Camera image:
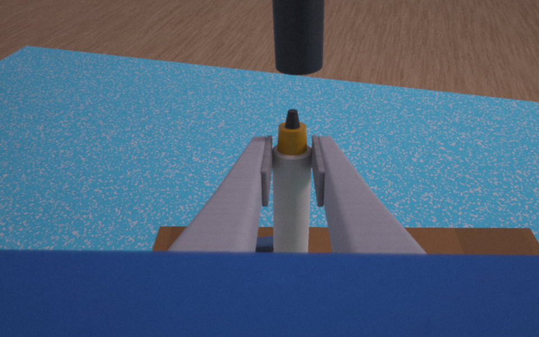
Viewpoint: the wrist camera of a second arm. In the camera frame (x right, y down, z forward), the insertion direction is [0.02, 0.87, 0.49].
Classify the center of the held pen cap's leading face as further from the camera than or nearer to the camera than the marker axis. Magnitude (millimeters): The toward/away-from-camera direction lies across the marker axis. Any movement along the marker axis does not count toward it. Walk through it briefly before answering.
Leading end at x=299, y=66, marker at x=292, y=110
Gap along the axis ≈ 16.4 mm
Pushed straight on, it lands at x=298, y=114
Its miss has a component of 4.2 px nearer to the camera
Scale that way ≈ 1.06 px/mm
Offset = 4.2 / 1.06 = 4.0 mm
Answer: 4.0 mm nearer
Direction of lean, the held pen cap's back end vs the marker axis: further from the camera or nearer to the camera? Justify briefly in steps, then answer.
Leading end at x=299, y=66
10 mm back along its center line: x=298, y=35
If it were straight, that would be at x=299, y=34
The difference has a component of 0.6 px nearer to the camera
At about 0.62 px/mm, that's 0.6 / 0.62 = 1.0 mm
Its back end leans asin(1.0 / 10) = 6° that way, so its leading end points further from the camera
Answer: nearer
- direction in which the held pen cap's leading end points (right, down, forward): [0.06, 0.82, 0.57]
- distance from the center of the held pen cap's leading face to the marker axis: 4.4 mm
